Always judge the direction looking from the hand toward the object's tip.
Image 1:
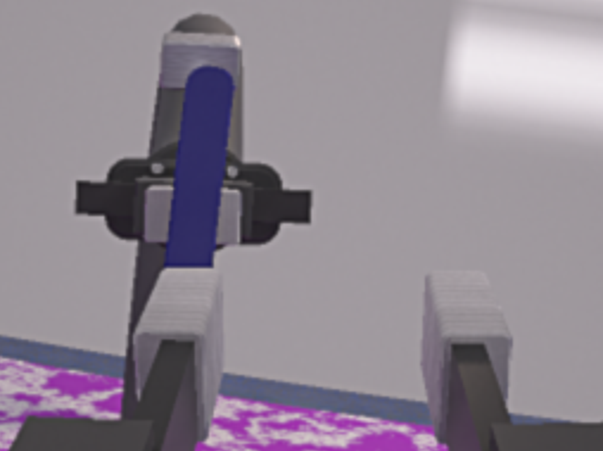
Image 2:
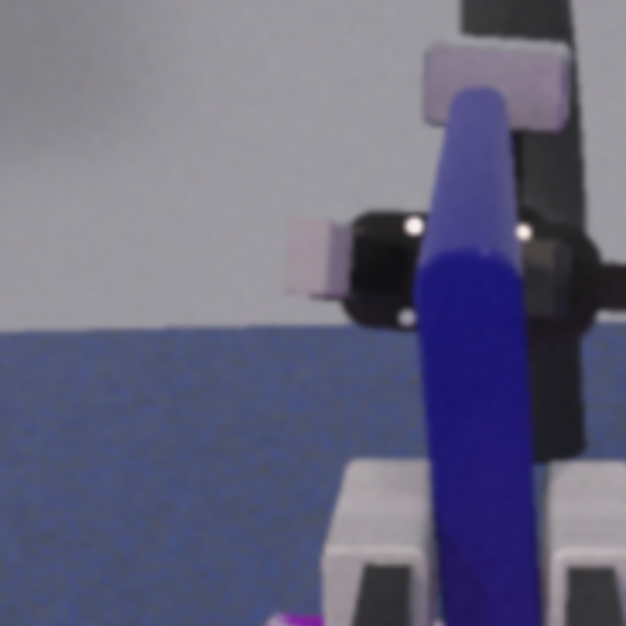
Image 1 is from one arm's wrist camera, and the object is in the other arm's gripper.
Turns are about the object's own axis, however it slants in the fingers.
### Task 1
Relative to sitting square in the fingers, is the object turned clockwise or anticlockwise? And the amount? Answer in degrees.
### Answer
4 deg anticlockwise
